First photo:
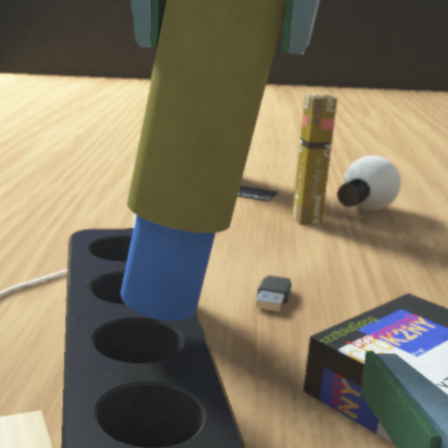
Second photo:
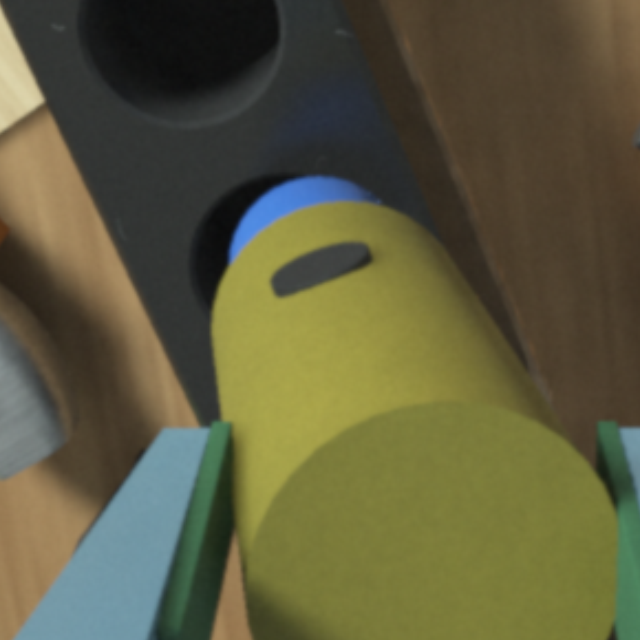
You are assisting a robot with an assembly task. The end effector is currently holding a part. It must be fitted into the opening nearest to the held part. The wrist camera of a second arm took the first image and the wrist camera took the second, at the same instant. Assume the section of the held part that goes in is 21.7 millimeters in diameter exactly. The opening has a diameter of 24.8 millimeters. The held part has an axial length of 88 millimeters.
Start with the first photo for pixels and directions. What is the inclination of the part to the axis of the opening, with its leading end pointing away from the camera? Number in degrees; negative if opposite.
-1
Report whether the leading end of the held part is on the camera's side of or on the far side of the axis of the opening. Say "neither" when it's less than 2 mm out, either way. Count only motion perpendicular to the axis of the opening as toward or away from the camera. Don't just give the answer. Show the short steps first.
The first photo: leading end at [158, 303], opening at [137, 338]
The second photo: leading end at [316, 259], opening at [288, 267]
Let g be the gap along the axis, d the offset away from the first photo's camera, and s the offset to the right in the first photo
s ≈ 5.4 mm
In the first photo it looks 10.1 mm out along the axis: 0.87 g + 0.49 d - 0.01 s = 10.1
In the second photo it looks -1.7 mm out along the axis: 0.35 g - 0.83 d - 0.44 s = -1.7
Solving: g = 9.8 mm, d = 3.3 mm
Answer: Far side
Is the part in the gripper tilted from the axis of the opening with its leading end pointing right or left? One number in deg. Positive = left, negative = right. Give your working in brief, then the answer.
Leading end at [158, 303]
50 mm back along its center line: [197, 127]
If it were straight, that would be at [164, 125]
The difference has a component of 33.8 px right
At about 3.95 px/mm, that's 33.8 / 3.95 = 8.6 mm
Its rear end leans asin(8.6 / 50) = 10° that way, so its leading end points left
Answer: 10
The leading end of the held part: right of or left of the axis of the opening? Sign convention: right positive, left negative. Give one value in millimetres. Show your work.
Leading end at [158, 303], opening at [137, 338]
Gap along the axis ≈ 9.7 mm
Pushed straight in, it lands at [157, 333]
Its miss has a component of 19.2 px right
Scale that way ≈ 3.54 px/mm
Offset = 19.2 / 3.54 = 5.4 mm
Answer: 5.4
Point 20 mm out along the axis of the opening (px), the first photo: [139, 273]
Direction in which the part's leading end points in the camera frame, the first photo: [-0.19, 0.92, 0.34]
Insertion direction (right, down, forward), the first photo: [-0.02, 0.93, 0.36]
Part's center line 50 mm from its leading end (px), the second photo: [369, 401]
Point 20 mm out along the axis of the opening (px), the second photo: [276, 325]
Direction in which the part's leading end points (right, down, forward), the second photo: [-0.16, -0.21, 0.96]
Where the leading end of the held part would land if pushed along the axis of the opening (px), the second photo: [321, 234]
